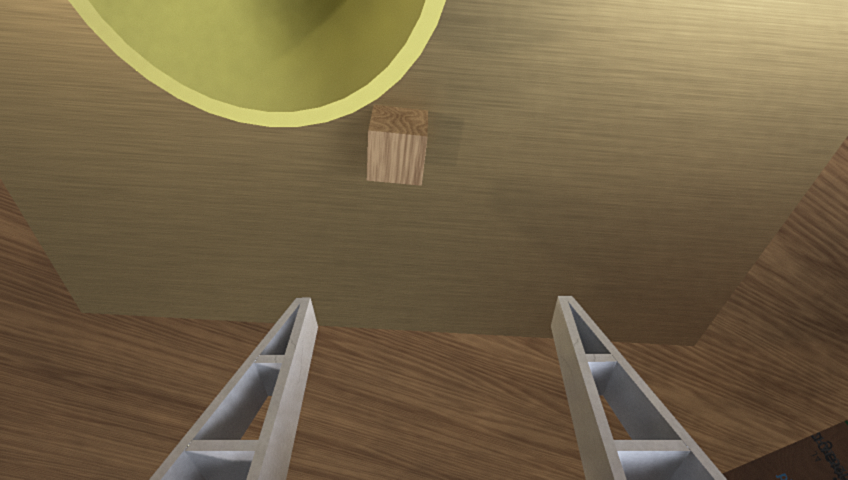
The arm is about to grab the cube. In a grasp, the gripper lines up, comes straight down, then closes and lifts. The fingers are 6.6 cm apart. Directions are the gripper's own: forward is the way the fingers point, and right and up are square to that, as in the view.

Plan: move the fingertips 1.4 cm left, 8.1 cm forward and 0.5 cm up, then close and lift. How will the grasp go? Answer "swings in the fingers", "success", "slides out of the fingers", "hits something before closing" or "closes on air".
success

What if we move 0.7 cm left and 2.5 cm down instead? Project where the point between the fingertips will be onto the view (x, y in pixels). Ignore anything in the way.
[410, 365]

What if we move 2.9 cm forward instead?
[433, 244]

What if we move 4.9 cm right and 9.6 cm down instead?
[556, 467]

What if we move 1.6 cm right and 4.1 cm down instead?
[483, 393]
